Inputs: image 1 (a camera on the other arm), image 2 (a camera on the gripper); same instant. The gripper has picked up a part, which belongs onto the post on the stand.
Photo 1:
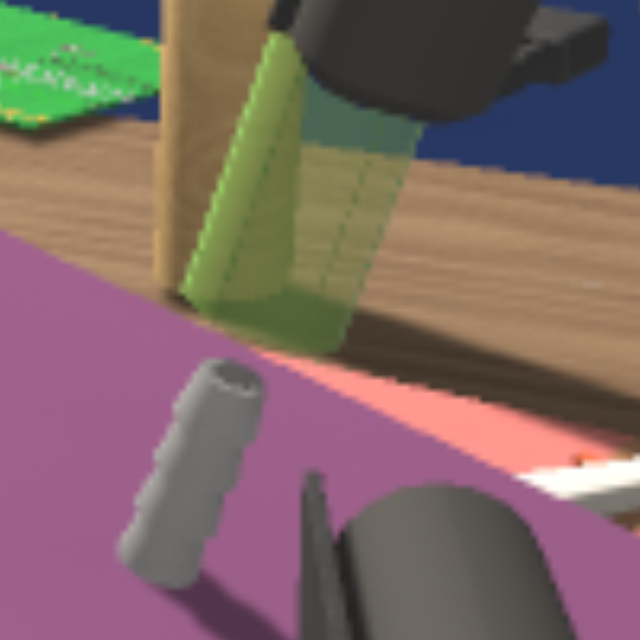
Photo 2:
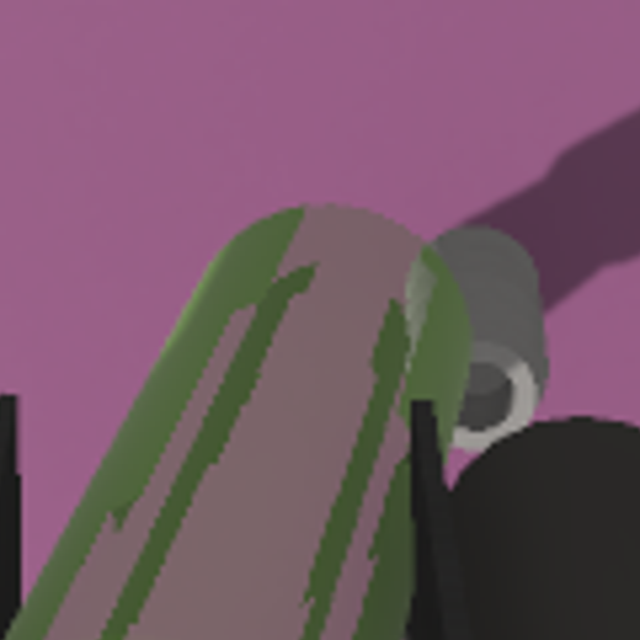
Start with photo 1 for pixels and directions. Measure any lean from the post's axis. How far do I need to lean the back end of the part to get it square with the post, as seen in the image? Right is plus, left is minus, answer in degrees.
2°
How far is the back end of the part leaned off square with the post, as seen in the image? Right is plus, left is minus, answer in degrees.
-2°
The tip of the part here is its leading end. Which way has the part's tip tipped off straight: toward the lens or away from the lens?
Toward the lens, by 5°.
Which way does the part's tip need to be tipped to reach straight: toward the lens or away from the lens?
Away from the lens, by 5°.
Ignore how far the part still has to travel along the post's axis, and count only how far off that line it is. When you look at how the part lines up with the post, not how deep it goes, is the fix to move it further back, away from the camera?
No
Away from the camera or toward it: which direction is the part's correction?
Toward the camera.
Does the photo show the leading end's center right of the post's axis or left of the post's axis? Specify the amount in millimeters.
0 mm
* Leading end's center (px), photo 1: (261, 317)
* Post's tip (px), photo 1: (233, 376)
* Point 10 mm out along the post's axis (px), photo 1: (284, 254)
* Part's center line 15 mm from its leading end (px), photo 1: (331, 126)
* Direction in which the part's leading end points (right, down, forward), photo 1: [-0.30, 0.85, 0.43]
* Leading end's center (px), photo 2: (330, 340)
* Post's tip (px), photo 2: (478, 396)
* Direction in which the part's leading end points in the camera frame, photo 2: [0.15, -0.35, 0.92]
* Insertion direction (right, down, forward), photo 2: [0.06, -0.35, 0.93]
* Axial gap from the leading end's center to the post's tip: 2 mm
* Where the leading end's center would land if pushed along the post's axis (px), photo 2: (331, 327)
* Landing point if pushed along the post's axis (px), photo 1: (252, 339)
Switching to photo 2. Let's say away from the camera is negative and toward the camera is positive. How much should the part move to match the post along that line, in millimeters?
-3 mm
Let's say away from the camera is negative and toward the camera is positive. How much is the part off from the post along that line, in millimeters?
+3 mm
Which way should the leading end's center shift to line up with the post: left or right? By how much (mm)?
Right, 6 mm
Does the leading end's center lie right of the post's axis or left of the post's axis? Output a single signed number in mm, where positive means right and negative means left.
-6
